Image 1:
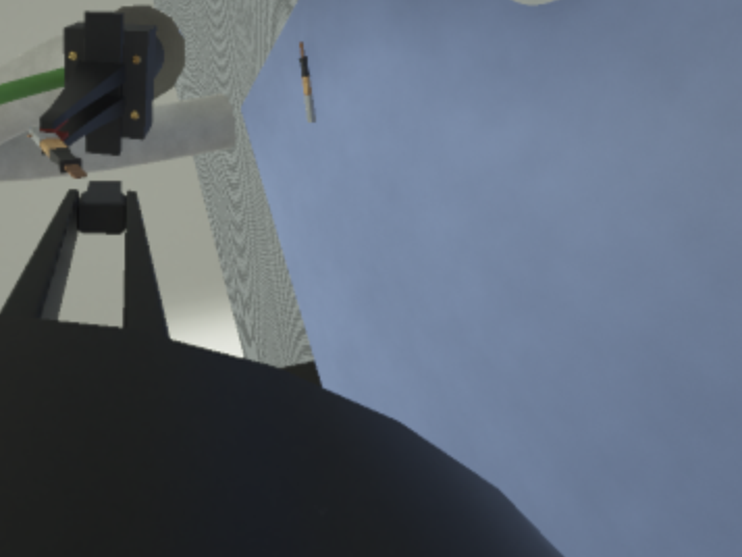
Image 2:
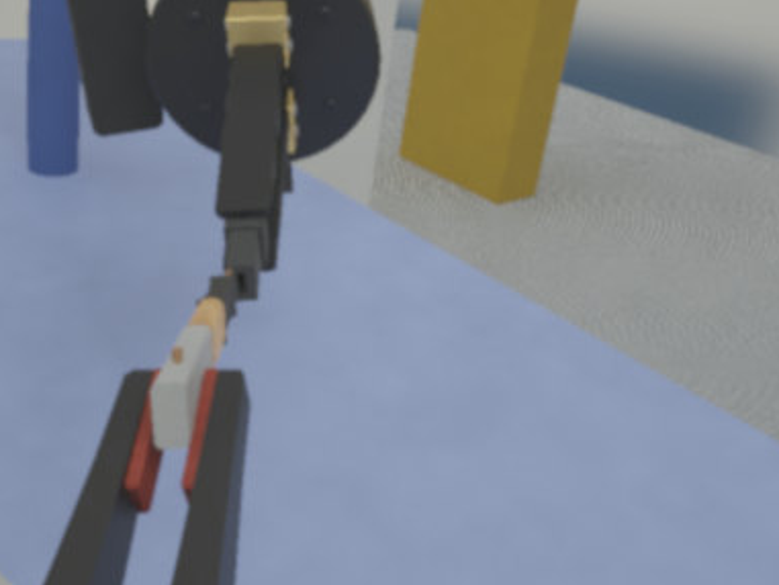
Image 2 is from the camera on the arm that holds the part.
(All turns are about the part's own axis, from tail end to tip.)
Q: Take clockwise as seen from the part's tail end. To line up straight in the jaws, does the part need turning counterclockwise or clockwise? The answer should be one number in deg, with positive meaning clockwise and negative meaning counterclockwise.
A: 1.1
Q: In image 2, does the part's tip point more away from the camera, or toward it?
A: away
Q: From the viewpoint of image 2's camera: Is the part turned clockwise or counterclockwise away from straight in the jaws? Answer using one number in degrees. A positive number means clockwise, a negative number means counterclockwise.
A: -1.1
